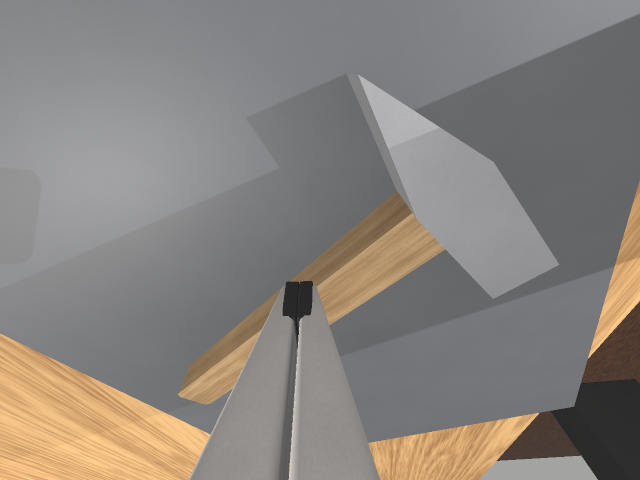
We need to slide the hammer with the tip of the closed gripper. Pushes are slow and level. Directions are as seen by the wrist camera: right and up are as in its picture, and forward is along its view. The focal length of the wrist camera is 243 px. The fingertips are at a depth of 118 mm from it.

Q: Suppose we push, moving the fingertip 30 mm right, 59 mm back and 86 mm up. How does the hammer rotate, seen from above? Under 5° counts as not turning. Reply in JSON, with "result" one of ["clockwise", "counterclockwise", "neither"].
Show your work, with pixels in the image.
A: The push goes from (300, 296) to (403, 2).
In the image, it goes mostly up.
The center of mass is at (430, 224). Projected to the push's height, it's at (439, 236).
The push's line passes left of the center of mass.
Pushing up, left of the center of mass, turns it clockwise.
Answer: {"result": "clockwise"}
